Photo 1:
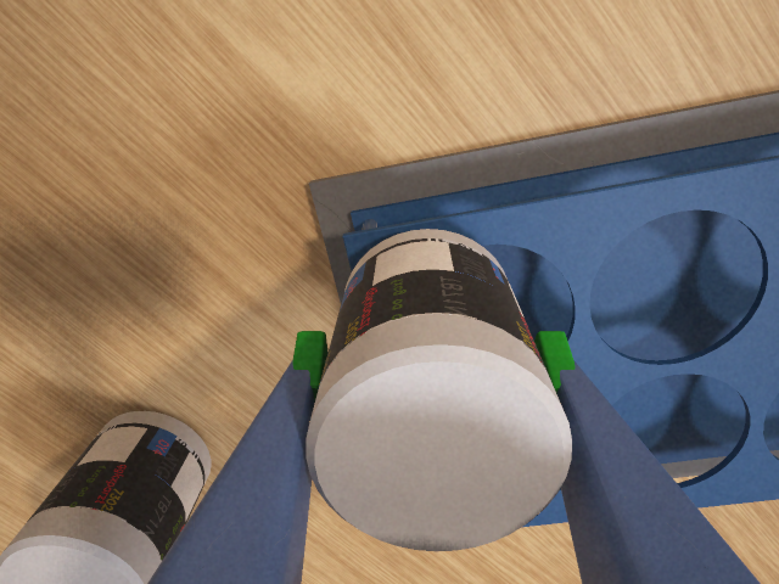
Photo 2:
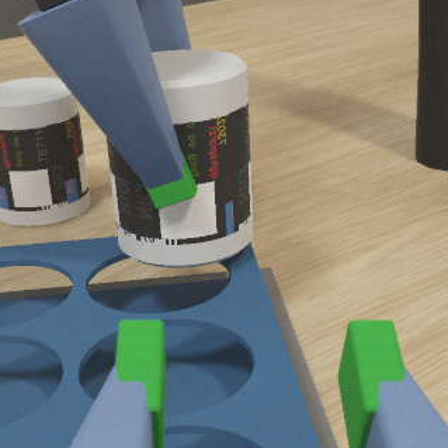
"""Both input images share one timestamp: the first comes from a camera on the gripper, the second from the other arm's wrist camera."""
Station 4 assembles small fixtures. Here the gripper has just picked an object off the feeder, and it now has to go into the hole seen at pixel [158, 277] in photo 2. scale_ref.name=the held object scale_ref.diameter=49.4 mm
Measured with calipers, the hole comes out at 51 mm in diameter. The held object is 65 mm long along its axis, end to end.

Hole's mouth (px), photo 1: (491, 321)
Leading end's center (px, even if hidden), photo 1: (426, 306)
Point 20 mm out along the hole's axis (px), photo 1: (502, 356)
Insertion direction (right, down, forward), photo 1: [0.03, -0.43, 0.90]
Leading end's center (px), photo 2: (185, 240)
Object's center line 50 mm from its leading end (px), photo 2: (176, 107)
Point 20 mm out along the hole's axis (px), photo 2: (153, 225)
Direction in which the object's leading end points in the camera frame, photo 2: [0.07, 0.90, 0.43]
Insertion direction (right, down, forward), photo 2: [0.07, 0.90, 0.43]
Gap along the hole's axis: 5 mm
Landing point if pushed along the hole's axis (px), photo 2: (186, 251)
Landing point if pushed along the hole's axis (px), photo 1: (426, 299)
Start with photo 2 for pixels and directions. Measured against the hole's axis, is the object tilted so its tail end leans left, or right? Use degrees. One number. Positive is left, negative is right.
0
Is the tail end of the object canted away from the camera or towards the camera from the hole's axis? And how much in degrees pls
0 degrees
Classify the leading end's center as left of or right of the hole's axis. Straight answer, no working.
Right
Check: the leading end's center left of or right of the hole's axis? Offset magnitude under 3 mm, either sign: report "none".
Right
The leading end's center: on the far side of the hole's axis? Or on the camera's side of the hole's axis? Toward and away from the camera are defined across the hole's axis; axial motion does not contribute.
Far side
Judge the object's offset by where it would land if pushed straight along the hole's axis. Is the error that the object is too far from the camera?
Yes
